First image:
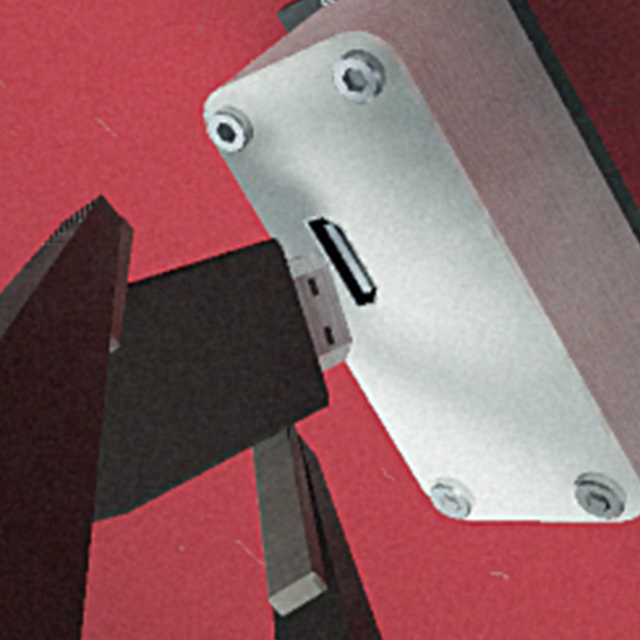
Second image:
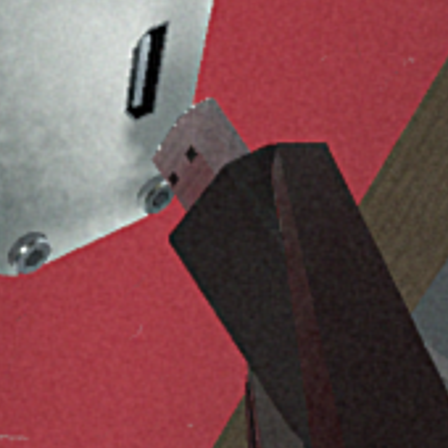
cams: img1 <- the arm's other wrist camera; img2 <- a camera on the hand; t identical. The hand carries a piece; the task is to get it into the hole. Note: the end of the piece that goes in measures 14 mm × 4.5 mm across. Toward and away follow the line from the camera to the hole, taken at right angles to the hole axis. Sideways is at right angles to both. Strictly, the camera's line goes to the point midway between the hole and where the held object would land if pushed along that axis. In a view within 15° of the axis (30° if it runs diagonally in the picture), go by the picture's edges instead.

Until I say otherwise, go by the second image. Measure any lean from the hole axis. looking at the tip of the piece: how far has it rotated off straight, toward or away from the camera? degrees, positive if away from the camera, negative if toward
-16°

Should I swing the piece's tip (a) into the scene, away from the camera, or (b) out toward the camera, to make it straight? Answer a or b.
a

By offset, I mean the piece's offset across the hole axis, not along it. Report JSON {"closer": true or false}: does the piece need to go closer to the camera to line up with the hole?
{"closer": false}

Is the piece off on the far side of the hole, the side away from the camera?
No

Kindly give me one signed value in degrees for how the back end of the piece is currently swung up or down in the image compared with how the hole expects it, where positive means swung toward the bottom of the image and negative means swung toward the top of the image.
+14°

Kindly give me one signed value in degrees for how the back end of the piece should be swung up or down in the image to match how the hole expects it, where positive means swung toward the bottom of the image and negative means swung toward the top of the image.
-14°
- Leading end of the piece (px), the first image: [328, 305]
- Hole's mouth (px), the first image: [345, 261]
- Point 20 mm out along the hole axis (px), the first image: [272, 349]
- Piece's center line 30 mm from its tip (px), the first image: [156, 377]
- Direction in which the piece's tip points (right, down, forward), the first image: [0.71, -0.13, 0.70]
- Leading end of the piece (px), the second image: [177, 132]
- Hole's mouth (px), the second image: [145, 75]
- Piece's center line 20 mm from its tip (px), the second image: [267, 266]
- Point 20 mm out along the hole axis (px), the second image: [246, 163]
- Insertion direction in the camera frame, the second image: [-0.60, -0.63, 0.50]
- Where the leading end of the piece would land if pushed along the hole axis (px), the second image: [122, 83]
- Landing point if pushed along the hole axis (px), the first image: [367, 256]
